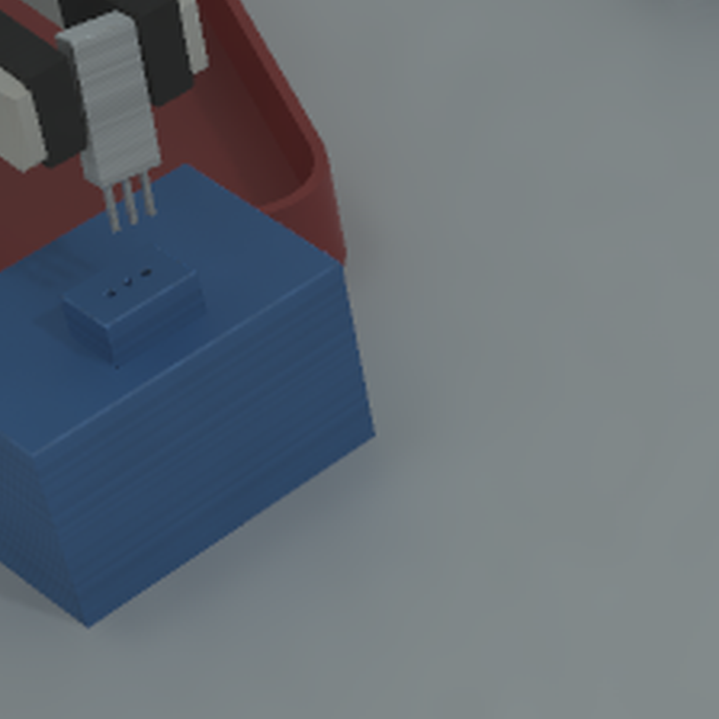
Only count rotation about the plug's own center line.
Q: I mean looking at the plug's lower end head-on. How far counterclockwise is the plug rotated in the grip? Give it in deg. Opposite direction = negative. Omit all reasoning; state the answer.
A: 1

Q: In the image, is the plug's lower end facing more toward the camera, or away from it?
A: away
